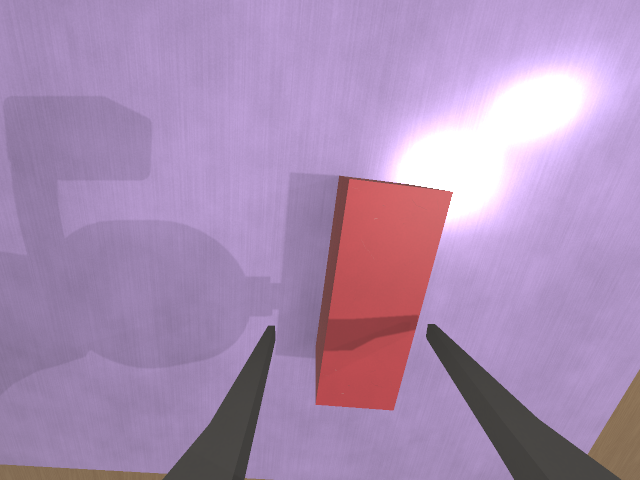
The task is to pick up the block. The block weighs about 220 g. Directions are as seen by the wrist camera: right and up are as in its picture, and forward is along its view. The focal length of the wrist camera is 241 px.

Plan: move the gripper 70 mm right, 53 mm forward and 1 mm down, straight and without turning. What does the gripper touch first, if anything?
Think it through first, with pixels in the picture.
Path of the gripper's tip: (351, 330) to (443, 303)
Height above the table: 52 mm to 3 mm
After 30 mm, a finger hits the block at (325, 338).
Answer: The block
